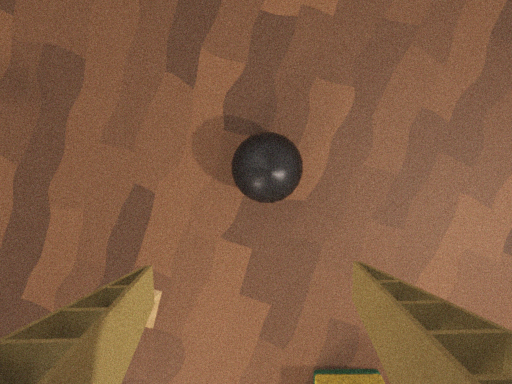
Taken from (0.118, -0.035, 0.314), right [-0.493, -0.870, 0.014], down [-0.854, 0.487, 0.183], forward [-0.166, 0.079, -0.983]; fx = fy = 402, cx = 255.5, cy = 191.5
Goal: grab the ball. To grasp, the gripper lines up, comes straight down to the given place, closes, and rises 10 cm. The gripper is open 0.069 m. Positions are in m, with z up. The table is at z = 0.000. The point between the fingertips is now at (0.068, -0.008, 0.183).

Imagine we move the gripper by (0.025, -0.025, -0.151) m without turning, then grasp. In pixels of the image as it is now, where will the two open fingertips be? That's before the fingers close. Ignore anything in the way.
(215, 150) and (314, 148)

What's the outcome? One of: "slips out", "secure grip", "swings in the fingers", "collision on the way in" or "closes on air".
secure grip
